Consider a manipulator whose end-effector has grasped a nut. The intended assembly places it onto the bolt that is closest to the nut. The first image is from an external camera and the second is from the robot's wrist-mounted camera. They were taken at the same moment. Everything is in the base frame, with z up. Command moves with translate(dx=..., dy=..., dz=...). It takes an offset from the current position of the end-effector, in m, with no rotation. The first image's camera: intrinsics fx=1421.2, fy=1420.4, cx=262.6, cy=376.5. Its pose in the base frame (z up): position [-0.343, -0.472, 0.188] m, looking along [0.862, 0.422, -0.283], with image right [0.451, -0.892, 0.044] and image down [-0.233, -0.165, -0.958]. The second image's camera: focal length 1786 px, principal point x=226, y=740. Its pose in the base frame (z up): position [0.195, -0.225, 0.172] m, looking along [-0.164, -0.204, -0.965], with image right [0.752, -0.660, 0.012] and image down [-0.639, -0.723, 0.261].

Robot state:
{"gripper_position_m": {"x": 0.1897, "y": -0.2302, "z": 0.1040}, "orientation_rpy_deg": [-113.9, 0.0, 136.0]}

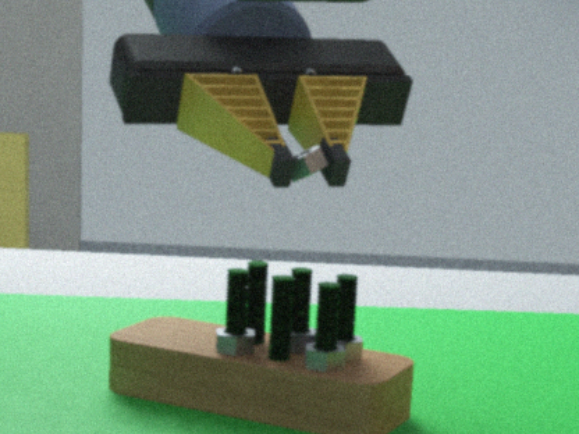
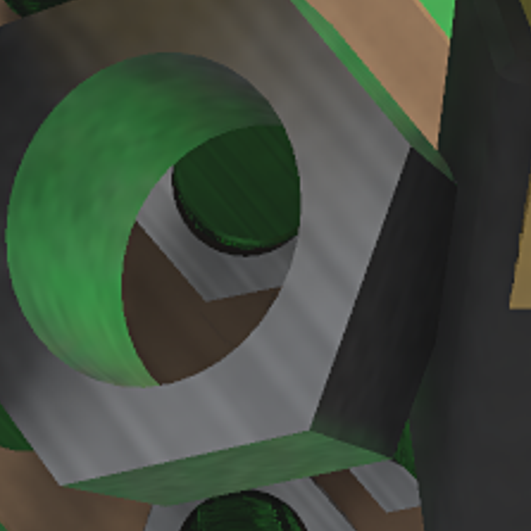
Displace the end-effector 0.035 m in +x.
translate(dx=0.0350, dy=0.0000, dz=0.0000)
